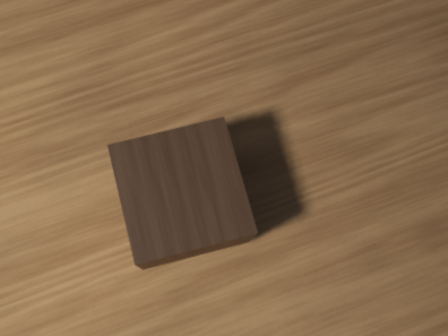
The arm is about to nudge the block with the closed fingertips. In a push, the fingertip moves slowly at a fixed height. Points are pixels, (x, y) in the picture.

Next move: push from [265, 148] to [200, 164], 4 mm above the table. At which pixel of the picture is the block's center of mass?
[182, 196]

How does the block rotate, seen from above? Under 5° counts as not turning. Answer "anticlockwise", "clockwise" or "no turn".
anticlockwise
